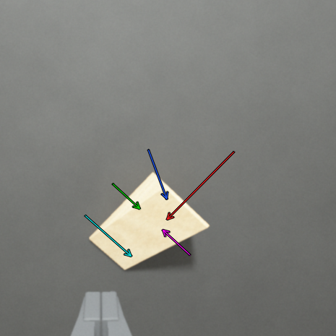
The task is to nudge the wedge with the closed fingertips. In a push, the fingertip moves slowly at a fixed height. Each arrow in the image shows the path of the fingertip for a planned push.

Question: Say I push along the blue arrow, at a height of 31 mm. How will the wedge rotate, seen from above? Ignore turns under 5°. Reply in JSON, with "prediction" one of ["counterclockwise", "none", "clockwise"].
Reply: {"prediction": "clockwise"}
